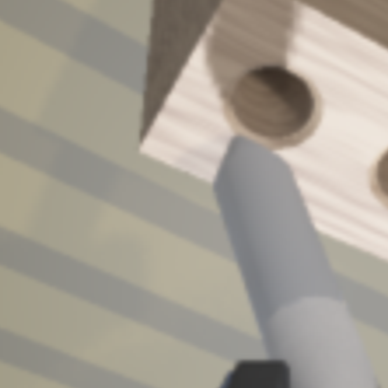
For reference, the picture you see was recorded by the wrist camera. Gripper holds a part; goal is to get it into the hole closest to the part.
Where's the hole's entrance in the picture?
(273, 107)
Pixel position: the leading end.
(239, 143)
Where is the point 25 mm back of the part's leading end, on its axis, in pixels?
(274, 238)
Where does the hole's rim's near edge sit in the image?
(273, 71)
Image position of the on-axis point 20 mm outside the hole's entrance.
(275, 184)
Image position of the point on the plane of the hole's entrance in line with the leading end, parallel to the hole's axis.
(239, 129)
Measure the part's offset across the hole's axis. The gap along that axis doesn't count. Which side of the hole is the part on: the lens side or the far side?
the far side
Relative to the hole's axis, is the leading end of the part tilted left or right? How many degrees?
11.7 degrees left
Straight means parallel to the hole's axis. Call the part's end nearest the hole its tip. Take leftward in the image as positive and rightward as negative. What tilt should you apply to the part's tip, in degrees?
-11.7°
